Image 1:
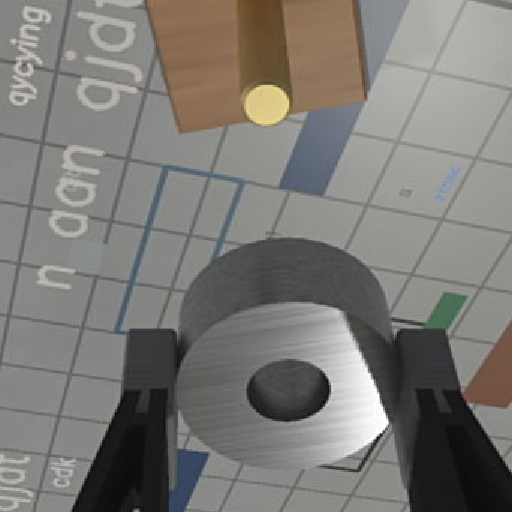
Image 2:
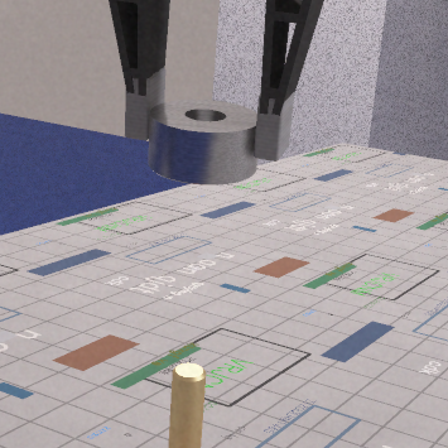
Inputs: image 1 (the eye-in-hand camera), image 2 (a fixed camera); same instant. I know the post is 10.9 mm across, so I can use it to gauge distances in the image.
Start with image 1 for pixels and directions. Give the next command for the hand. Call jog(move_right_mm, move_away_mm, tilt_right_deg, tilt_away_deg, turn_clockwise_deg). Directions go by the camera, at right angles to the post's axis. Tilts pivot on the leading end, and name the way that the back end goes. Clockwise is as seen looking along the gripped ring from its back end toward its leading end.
jog(0.0, 0.1, 0, 0, 0)
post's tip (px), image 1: (266, 105)
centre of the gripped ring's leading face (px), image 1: (283, 322)
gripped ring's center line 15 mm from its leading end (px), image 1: (288, 390)
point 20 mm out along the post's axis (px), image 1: (270, 156)
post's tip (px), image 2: (189, 370)
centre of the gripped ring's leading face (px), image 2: (202, 165)
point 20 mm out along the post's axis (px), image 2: (192, 315)
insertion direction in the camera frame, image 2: [-0.06, 0.90, 0.44]
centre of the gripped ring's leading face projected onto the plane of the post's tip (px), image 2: (189, 370)
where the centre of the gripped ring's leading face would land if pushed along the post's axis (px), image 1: (266, 104)
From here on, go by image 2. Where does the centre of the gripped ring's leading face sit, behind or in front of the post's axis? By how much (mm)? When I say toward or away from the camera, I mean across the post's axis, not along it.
0 mm
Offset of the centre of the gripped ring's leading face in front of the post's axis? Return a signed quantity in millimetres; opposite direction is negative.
0
